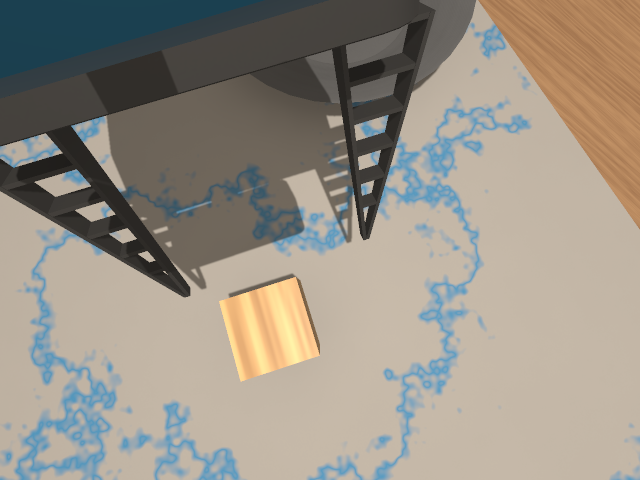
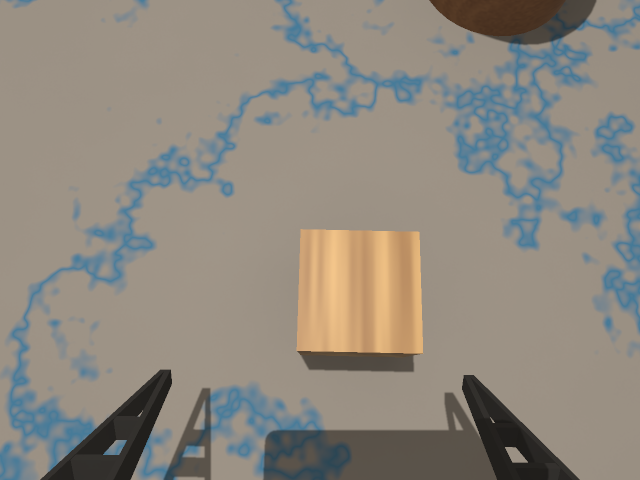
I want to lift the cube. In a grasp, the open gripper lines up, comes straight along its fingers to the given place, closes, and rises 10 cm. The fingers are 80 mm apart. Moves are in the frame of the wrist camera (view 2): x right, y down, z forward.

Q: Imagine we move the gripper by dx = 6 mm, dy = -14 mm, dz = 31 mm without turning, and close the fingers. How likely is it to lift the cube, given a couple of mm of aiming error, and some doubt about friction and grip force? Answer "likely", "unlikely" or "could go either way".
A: likely
